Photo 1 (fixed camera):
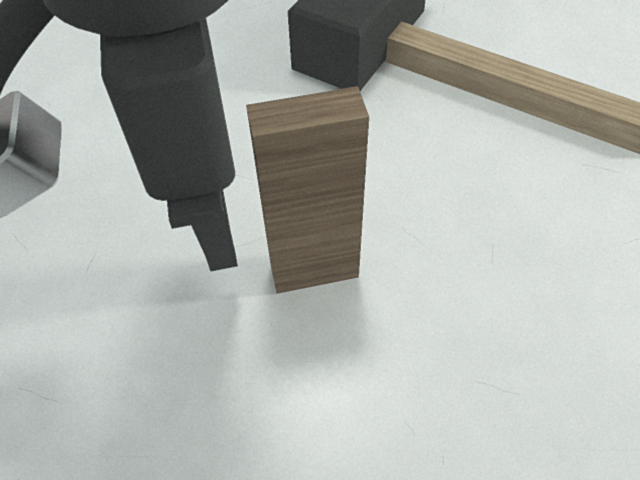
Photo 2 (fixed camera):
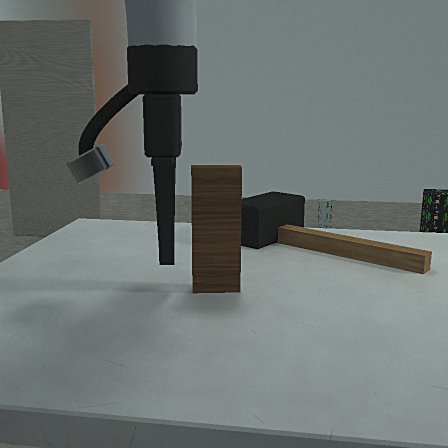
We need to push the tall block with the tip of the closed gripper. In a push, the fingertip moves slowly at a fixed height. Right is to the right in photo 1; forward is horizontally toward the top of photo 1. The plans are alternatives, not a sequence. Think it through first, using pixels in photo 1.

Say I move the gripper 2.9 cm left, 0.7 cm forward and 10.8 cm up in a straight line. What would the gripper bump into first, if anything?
Path of the gripper's tip: (222, 261) to (114, 103)
Height above the table: 2.9 cm to 13.8 cm
Nothing is in the way.
Answer: Nothing

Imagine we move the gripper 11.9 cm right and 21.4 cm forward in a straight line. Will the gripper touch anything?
Path of the gripper's tip: (222, 261) to (409, 15)
Height above the table: 2.9 cm to 2.9 cm
After 2.4 cm, a finger hits the tall block at (247, 108).
Answer: Yes
